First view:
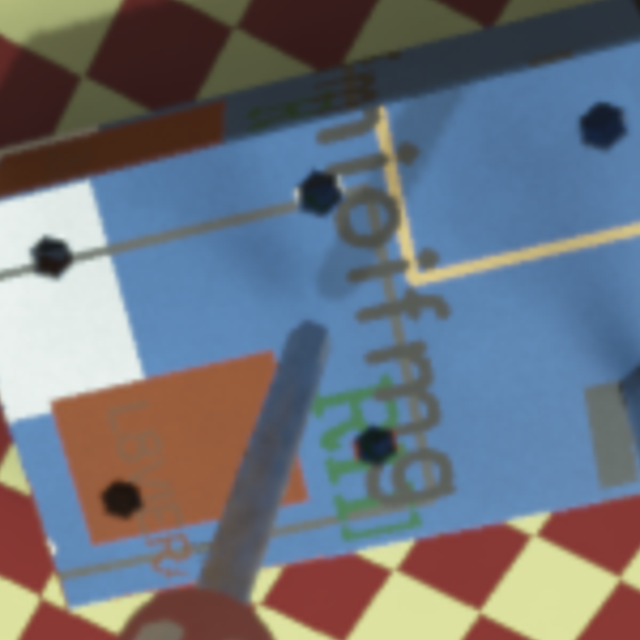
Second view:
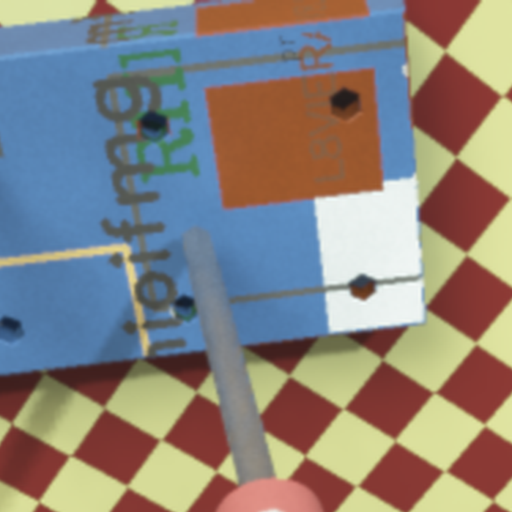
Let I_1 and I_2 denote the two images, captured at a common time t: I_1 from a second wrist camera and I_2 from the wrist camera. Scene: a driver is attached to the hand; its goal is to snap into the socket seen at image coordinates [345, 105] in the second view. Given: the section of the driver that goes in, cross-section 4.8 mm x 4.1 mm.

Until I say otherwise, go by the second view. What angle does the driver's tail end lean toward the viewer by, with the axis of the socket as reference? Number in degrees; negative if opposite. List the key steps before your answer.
If it were straight, the driver would be seen about 23° from end-on
It's seen about 27° from end-on
Its tail end leans 27 - 23 = 4° away from the viewer, so its tip points toward the viewer
Answer: -4
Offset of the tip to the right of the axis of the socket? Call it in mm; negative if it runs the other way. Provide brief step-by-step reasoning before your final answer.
Tip at (196, 238), socket at (345, 105)
Gap along the axis ≈ 4.8 mm
Pushed straight in, it lands at (196, 226)
Its miss has a component of 160.0 px to the left
Scale that way ≈ 6.52 px/mm
Offset = 160.0 / 6.52 = 24.5 mm
Answer: -24.5
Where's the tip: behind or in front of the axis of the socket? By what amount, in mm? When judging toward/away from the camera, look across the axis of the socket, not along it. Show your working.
The second view: tip at (196, 238), socket at (345, 105)
The first view: tip at (310, 339), socket at (121, 499)
Let g be the gap along the axis, d the offset away from the second view's camera, and s the offset to the right in the second view
s ≈ -24.5 mm
In the second view it looks 13.2 mm out along the axis: 0.31 g + 0.94 d + 0.16 s = 13.2
In the first view it looks -19.3 mm out along the axis: 0.46 g - 0.84 d + 0.3 s = -19.3
Solving: g = 4.5 mm, d = 16.7 mm
Answer: Behind, 16.7 mm
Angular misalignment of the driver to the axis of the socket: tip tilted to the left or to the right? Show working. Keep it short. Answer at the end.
Tip at (196, 238)
50 mm back along its center line: (241, 416)
If it were straight, that would be at (194, 395)
The difference has a component of 43.7 px to the right
At about 7.81 px/mm, that's 43.7 / 7.81 = 5.6 mm
Its tail end leans asin(5.6 / 50) = 6° that way, so its tip points to the left
Answer: Left
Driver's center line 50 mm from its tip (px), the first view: (241, 539)
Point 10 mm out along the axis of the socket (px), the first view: (115, 541)
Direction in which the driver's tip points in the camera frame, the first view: [0.22, -0.50, 0.84]
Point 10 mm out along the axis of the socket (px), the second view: (350, 128)
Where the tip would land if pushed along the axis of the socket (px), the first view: (310, 322)
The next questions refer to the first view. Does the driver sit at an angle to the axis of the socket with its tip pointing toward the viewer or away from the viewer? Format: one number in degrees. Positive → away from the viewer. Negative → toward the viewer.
+3
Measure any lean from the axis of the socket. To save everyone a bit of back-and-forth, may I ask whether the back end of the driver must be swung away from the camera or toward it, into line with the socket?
Away
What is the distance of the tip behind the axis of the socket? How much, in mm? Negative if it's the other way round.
-22.6
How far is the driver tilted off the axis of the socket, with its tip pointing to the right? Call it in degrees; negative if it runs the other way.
+7
